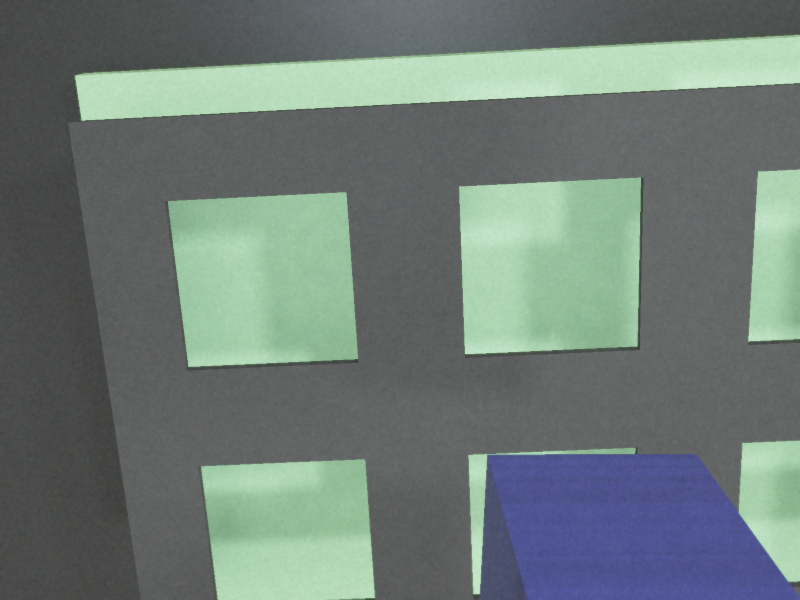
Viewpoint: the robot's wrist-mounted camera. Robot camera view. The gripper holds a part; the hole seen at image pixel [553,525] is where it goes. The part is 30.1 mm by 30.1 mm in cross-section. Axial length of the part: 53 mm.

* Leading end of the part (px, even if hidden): (582, 543)
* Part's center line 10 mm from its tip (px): (598, 582)
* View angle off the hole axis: 31°
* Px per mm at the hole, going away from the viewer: 4.6
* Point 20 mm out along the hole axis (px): (569, 586)
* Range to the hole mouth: 19.7 cm
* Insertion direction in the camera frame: [0.01, -0.30, 0.95]
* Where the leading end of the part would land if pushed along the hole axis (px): (547, 429)
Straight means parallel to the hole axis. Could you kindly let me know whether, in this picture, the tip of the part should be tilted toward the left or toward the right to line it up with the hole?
The tip should be tilted toward the right.
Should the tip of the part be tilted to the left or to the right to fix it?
The tip should be tilted to the right.
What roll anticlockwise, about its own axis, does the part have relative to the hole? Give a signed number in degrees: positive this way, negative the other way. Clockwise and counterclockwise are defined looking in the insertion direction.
-4
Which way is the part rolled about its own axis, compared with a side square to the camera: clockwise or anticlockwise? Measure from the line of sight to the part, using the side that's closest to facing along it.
Clockwise
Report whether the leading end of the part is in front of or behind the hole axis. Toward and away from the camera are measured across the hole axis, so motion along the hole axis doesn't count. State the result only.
In front
